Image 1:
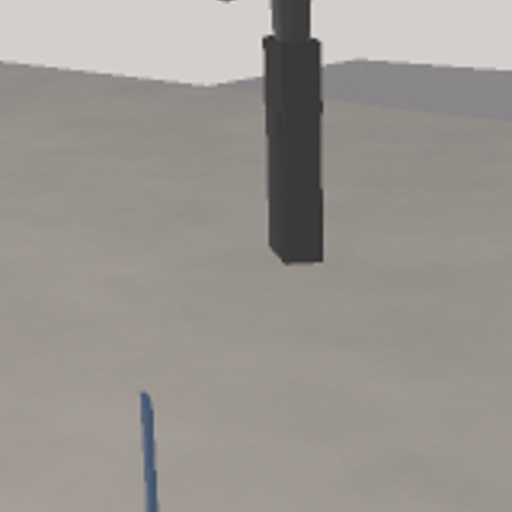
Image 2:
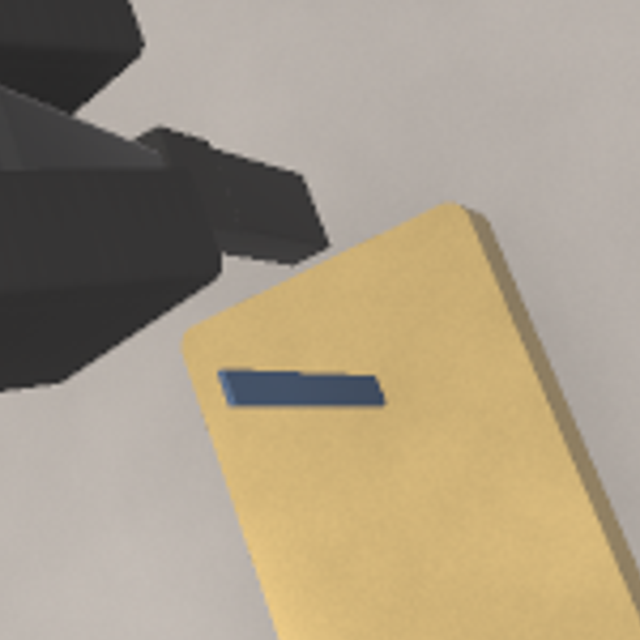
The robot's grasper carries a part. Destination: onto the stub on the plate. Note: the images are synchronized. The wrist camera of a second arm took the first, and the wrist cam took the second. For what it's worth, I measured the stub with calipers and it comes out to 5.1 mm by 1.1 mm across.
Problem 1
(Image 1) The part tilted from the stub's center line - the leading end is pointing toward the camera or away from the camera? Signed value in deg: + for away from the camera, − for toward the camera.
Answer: +1
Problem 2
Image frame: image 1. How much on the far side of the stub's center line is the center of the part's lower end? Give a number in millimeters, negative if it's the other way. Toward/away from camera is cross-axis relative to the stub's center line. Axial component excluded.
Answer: +15.3
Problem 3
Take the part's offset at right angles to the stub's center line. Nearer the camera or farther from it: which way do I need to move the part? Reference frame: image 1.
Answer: Nearer the camera.
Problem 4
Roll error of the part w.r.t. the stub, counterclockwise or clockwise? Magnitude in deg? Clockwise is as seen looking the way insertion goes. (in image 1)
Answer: 0 deg
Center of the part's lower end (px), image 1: (295, 255)
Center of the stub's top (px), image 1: (146, 398)
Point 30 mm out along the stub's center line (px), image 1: (135, 205)
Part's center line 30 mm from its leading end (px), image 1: (291, 60)
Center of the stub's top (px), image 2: (226, 388)
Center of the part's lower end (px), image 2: (297, 220)
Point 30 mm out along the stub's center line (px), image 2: (102, 385)
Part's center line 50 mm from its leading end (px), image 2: (56, 164)
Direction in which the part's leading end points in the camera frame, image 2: [0.47, 0.15, 0.87]
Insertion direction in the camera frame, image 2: [0.47, 0.16, 0.87]
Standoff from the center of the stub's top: 17.5 mm
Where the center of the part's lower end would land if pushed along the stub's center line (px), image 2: (355, 234)
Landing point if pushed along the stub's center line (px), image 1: (298, 362)
